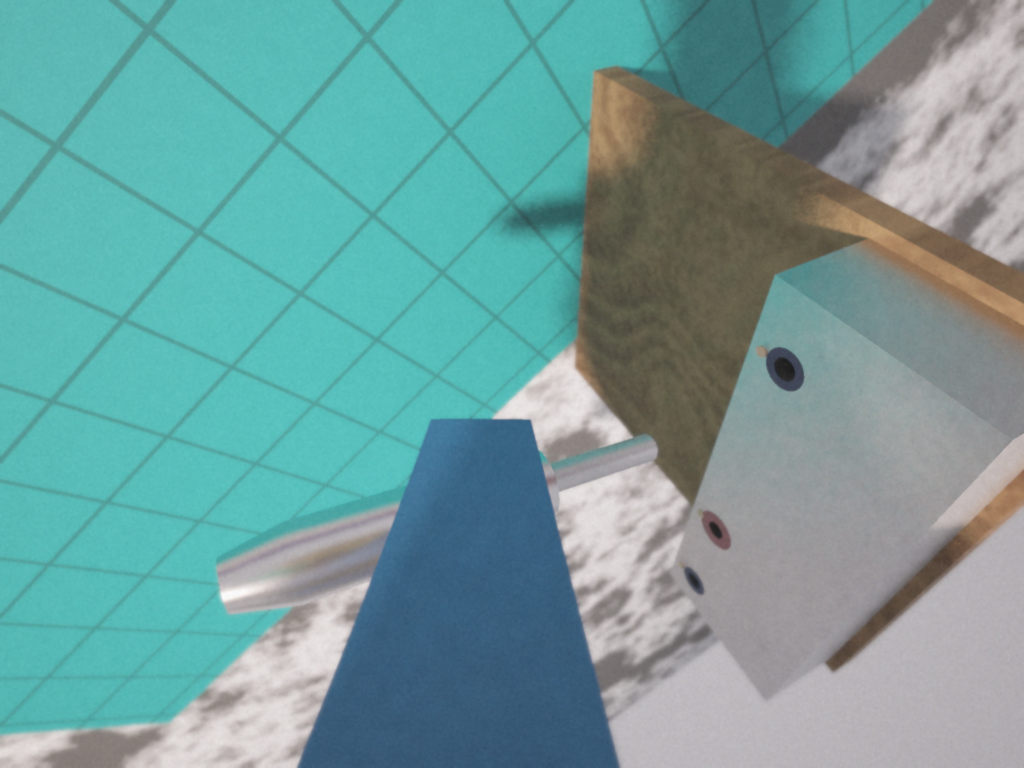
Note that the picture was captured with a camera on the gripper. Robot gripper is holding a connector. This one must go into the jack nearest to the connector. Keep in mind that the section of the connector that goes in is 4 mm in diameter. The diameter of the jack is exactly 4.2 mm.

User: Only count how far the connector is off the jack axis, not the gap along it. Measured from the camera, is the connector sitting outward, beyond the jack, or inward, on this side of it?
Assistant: Inward
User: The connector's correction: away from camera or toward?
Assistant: Away from the camera.
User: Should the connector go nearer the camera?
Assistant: No
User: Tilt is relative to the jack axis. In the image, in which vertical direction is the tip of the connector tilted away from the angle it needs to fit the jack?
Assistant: Down
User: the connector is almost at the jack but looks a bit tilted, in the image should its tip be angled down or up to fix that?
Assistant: its tip should be angled up.
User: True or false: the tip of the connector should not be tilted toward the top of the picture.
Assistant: False
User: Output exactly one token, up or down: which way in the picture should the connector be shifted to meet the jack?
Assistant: up
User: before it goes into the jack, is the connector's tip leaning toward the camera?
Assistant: no
